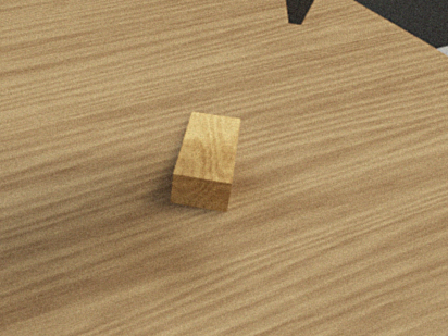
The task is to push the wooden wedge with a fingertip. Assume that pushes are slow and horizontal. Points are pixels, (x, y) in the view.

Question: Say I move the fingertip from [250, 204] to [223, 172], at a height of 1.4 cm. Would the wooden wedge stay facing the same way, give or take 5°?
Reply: No.
